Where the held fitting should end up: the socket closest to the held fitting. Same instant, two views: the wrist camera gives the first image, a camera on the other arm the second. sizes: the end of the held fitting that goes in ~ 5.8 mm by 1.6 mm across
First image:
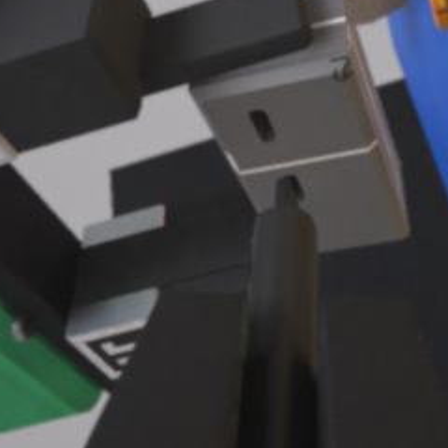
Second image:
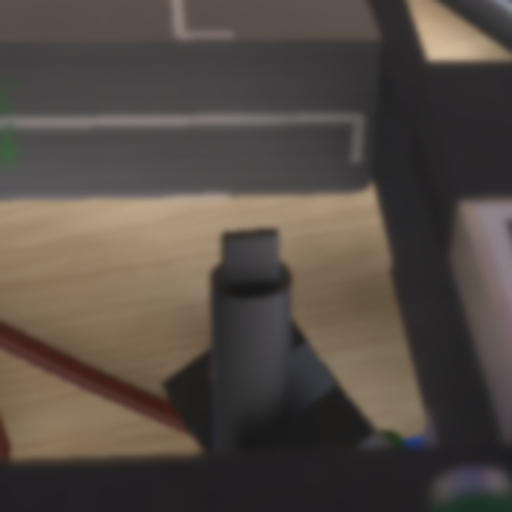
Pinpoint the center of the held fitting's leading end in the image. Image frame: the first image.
(287, 192)
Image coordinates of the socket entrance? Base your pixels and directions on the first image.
(263, 126)
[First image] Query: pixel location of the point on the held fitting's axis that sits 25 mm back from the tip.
(279, 406)
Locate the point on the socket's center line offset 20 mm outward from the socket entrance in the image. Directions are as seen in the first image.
(254, 260)
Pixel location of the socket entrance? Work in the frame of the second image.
(268, 157)
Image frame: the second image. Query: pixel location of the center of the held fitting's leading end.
(250, 233)
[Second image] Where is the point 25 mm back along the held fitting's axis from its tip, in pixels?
(251, 430)
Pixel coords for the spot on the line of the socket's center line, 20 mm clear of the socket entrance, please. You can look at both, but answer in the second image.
(261, 331)
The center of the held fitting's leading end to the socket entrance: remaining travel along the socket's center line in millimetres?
11 mm
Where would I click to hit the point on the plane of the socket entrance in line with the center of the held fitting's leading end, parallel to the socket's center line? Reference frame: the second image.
(253, 138)
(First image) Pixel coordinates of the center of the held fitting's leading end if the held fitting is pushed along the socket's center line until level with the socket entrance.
(289, 126)
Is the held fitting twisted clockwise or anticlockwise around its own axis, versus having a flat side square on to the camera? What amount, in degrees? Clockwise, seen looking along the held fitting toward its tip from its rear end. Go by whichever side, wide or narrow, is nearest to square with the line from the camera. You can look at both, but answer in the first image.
anticlockwise, 16°
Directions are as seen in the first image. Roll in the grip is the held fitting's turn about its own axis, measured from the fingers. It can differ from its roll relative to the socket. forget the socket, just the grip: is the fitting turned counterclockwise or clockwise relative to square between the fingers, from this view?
counterclockwise
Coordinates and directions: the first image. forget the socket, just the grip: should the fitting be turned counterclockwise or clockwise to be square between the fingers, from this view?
clockwise
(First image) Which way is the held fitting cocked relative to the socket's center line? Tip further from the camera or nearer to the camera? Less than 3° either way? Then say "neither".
neither
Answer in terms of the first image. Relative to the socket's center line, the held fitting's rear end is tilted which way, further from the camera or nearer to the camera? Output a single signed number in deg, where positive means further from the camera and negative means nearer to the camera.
-2
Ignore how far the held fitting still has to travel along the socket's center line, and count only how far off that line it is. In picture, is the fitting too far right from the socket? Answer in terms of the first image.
Yes
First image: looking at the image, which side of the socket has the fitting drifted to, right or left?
right
